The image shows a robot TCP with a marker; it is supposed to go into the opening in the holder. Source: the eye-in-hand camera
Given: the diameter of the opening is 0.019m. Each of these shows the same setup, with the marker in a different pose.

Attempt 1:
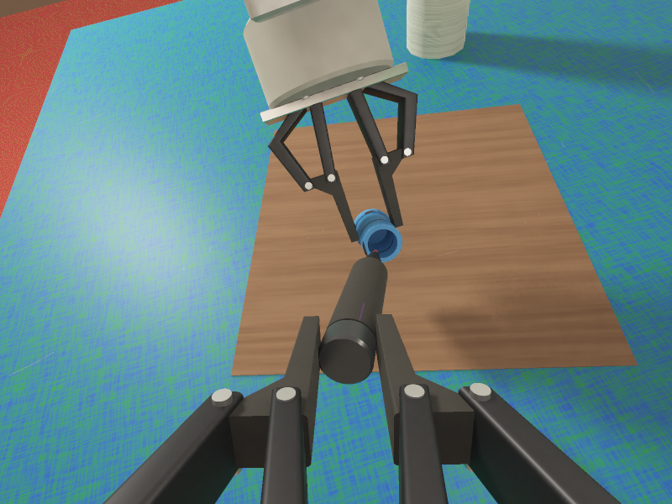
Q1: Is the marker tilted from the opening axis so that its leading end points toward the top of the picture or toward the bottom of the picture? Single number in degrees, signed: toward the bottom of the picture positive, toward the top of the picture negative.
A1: 0
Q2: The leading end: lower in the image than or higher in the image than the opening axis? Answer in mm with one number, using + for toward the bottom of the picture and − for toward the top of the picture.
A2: 1.0
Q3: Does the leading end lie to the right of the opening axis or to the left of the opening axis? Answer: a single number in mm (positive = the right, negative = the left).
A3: -6.2
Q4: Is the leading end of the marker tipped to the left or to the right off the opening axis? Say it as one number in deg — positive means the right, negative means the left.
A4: 15

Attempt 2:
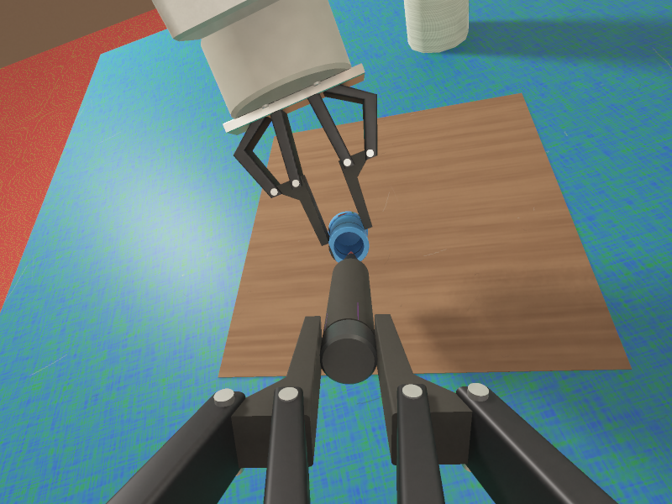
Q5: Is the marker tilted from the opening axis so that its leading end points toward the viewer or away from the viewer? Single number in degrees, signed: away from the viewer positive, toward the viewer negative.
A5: 1
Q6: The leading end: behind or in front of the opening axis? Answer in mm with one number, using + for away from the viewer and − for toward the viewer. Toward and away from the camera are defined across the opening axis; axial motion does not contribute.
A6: 1.4
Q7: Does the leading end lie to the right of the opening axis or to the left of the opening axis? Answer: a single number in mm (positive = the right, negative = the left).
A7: 1.1
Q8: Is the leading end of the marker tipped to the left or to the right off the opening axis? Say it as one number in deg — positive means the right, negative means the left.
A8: 2
